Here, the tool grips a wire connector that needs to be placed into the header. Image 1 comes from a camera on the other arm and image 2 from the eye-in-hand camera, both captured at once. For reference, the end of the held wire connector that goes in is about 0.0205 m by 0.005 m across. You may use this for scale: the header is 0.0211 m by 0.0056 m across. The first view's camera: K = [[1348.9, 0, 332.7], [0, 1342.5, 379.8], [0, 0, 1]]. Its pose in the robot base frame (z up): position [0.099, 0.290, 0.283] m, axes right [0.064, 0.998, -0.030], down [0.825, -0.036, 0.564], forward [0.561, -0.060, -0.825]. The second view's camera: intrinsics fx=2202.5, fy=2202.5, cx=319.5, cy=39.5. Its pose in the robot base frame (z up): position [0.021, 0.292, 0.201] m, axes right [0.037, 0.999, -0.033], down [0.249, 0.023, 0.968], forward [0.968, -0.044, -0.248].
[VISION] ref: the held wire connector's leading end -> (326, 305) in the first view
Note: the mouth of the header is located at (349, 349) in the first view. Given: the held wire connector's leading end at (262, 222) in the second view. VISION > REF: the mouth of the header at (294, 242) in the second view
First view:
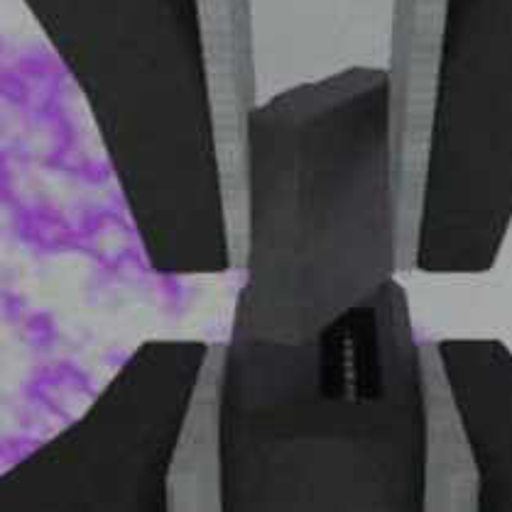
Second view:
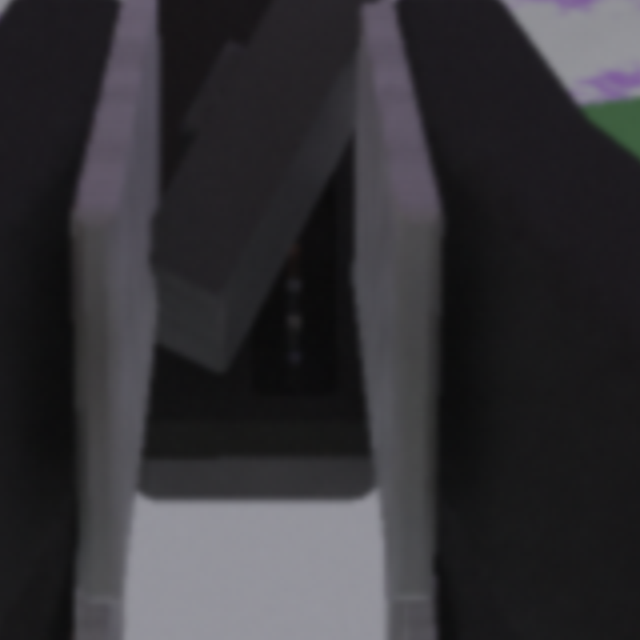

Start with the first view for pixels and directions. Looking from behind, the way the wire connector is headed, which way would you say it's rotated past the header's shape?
Clockwise.

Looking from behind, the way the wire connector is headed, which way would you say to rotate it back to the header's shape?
Counterclockwise.

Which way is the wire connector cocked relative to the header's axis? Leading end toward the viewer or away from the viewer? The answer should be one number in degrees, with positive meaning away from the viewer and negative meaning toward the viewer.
-0.4

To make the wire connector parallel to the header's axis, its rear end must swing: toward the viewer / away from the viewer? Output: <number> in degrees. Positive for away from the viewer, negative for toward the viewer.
-0.4

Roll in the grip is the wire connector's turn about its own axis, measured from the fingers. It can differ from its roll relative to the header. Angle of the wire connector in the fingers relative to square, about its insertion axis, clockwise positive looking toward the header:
+27.1°

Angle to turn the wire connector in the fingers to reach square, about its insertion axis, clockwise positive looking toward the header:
-27.1°
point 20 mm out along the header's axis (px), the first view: (350, 141)
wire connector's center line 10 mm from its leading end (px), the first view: (326, 201)
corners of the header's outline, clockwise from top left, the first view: (319, 306), (375, 306), (384, 398), (319, 399)
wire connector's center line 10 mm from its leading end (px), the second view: (263, 169)
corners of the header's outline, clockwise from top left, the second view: (252, 96), (333, 96), (337, 395), (252, 396)
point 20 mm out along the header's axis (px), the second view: (299, 137)
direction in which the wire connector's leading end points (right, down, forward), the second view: [-0.03, 0.40, 0.92]
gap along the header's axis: 4.5 mm
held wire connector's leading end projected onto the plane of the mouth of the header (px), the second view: (262, 243)
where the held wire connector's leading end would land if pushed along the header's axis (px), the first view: (326, 349)

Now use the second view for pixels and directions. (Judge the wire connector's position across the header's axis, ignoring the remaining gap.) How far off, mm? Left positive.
2.1 mm
